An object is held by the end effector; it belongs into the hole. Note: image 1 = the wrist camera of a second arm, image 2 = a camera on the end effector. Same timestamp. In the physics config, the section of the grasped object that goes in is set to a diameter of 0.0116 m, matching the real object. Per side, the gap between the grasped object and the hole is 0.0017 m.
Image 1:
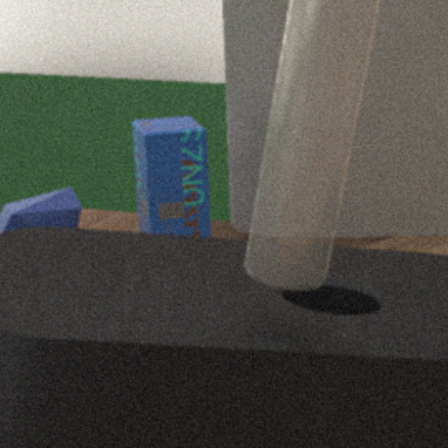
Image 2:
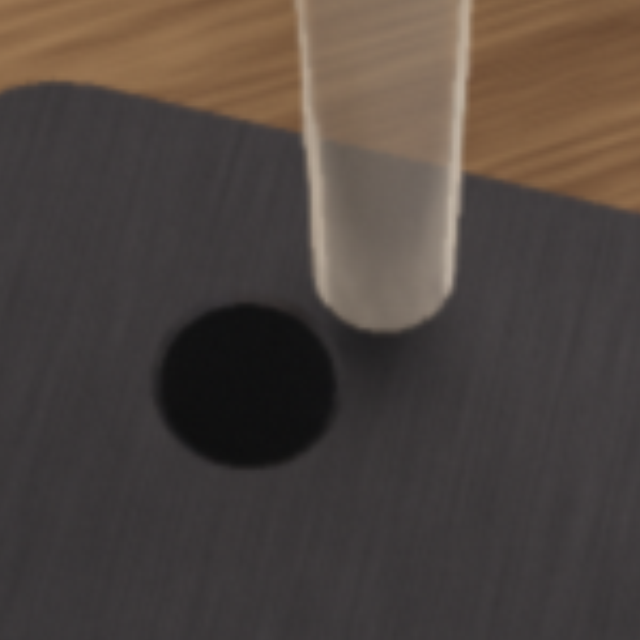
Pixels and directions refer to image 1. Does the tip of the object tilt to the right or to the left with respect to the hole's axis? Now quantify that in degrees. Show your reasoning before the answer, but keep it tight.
Tip at (284, 277)
30 mm back along its center line: (323, 66)
If it were straight, that would be at (307, 64)
The difference has a component of 15.0 px to the right
At about 7.48 px/mm, that's 15.0 / 7.48 = 2.0 mm
Its back end leans asin(2.0 / 30) = 4° that way, so its tip points to the left
Final answer: Left, 4 degrees

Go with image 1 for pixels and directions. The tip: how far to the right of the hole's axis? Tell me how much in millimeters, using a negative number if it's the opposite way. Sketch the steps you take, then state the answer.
Tip at (284, 277), hole at (332, 296)
Gap along the axis ≈ 5.6 mm
Pushed straight in, it lands at (279, 314)
Its miss has a component of 49.9 px to the left
Scale that way ≈ 6.84 px/mm
Offset = 49.9 / 6.84 = 7.3 mm
Final answer: -7.3

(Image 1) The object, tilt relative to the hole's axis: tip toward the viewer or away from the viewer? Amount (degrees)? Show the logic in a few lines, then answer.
If it were straight, the object would be seen about 73° from end-on
It's seen about 74° from end-on
Its back end leans 74 - 73 = 1° away from the viewer, so its tip points toward the viewer
Final answer: Toward, 1 degree

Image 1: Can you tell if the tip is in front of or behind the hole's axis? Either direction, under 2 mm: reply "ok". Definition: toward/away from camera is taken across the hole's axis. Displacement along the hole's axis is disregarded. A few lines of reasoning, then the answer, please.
Image 1: tip at (284, 277), hole at (332, 296)
Image 2: tip at (383, 273), hole at (248, 380)
Let g be the gap along the axis, d the offset away from image 1's camera, and s the offset to the right in image 1
s ≈ -7.3 mm
In image 1 it looks 1.8 mm out along the axis: 0.95 g + 0.31 d + 0.01 s = 1.8
In image 2 it looks 9.3 mm out along the axis: 0.41 g - 0.85 d + 0.34 s = 9.3
Solving: g = 5.6 mm, d = -11.2 mm
Final answer: In front

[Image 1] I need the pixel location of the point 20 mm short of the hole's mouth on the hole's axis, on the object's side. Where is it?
(348, 166)

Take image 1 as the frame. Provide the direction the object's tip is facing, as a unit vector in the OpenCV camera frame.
[-0.18, 0.94, 0.30]

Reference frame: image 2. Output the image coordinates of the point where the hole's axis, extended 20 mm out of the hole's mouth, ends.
(251, 271)

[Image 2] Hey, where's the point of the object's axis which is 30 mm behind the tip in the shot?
(383, 77)

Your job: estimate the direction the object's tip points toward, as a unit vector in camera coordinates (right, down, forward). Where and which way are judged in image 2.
[0.00, 0.33, 0.94]

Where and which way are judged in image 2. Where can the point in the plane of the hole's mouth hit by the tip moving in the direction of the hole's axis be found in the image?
(379, 302)

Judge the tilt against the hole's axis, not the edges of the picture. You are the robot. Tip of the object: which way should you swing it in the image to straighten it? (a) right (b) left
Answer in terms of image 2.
b

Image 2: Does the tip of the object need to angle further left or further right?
Further left

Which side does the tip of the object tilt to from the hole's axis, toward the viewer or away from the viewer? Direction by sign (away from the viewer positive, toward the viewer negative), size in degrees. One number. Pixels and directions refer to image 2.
0
